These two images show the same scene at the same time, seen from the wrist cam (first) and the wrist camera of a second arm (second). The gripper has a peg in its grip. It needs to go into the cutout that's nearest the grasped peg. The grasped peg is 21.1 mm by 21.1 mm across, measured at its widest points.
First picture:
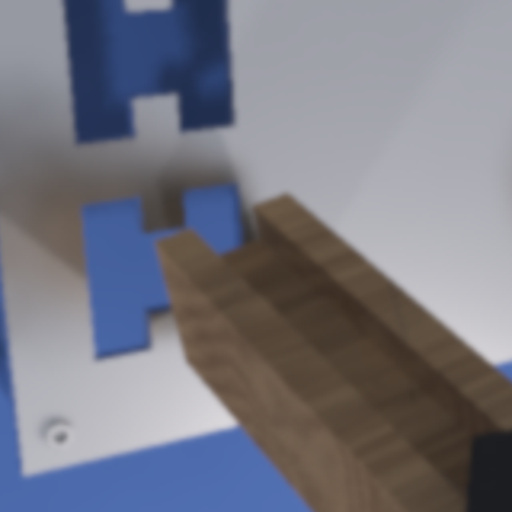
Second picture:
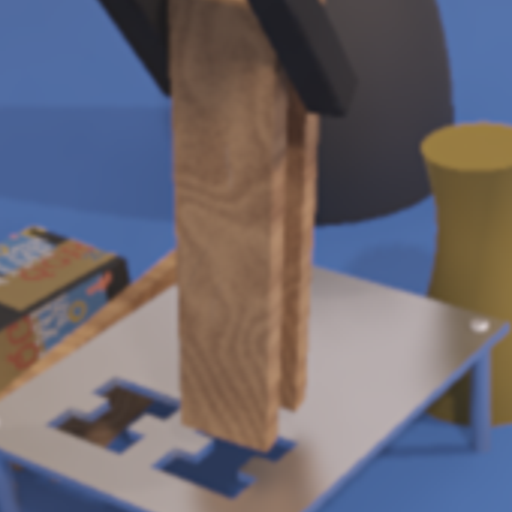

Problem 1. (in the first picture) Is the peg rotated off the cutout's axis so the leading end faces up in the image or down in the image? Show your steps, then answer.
Leading end at (234, 275)
50 mm back along its center line: (393, 434)
If it were straight, that would be at (394, 381)
The difference has a component of 54.0 px down in the image
At about 7.44 px/mm, that's 54.0 / 7.44 = 7.3 mm
Its back end leans asin(7.3 / 50) = 8° that way, so its leading end points up in the image
Final answer: up

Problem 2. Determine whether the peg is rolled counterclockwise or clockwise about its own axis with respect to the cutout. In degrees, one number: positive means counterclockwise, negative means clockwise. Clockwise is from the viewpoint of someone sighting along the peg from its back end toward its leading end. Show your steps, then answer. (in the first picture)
Across its leading end, its midline runs from (173, 298) to (292, 252)
Matched to the cutout, that would run from (171, 286) to (293, 264)
So it's rolled about 12° counterclockwise
Final answer: 12

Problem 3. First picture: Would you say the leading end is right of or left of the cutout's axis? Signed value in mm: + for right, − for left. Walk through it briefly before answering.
Leading end at (234, 275), cutout at (167, 270)
Gap along the axis ≈ 6.5 mm
Pushed straight in, it lands at (217, 263)
Its miss has a component of 50.5 px right
Scale that way ≈ 6.39 px/mm
Offset = 50.5 / 6.39 = 7.9 mm
Final answer: 7.9
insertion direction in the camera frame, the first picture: [-0.56, -0.25, 0.79]
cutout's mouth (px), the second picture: (224, 454)
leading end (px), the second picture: (244, 414)
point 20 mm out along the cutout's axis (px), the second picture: (214, 381)
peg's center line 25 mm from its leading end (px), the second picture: (245, 325)
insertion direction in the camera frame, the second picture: [0.03, 0.83, 0.56]
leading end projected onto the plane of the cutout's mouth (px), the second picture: (247, 437)
